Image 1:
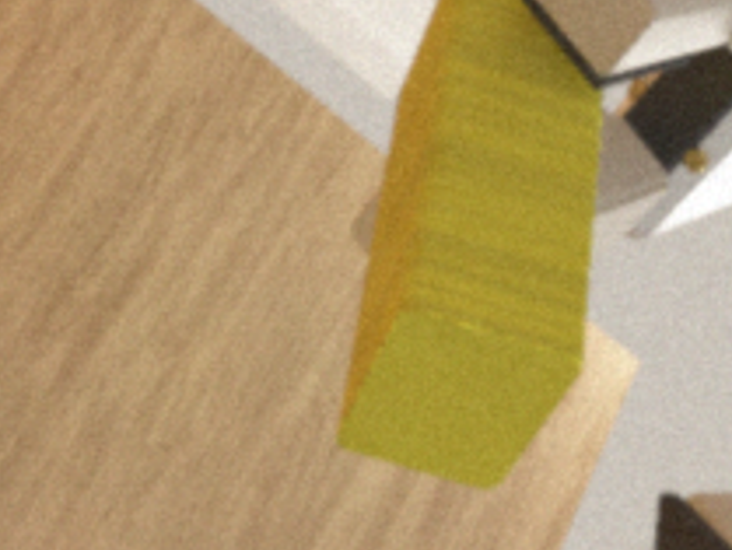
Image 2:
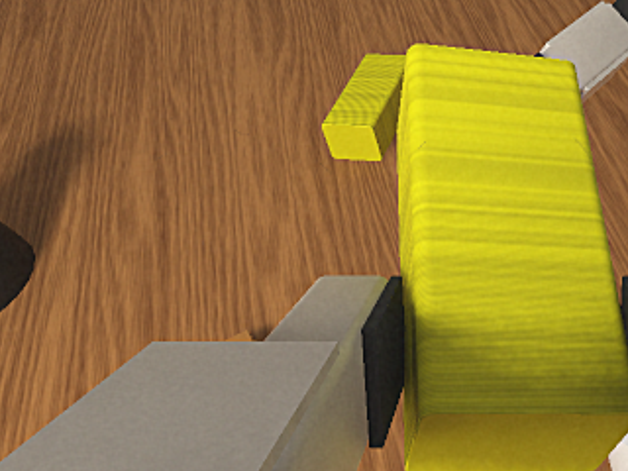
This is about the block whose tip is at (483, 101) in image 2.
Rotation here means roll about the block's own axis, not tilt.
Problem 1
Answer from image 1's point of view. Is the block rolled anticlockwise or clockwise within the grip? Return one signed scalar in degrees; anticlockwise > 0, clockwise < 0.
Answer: +12.3

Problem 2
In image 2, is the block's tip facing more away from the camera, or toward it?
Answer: away

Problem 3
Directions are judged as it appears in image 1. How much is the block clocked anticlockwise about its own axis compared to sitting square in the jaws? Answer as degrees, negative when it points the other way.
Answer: +12.3

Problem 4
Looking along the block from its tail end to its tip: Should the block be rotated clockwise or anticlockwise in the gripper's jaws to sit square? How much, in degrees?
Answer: anticlockwise, 12.3°
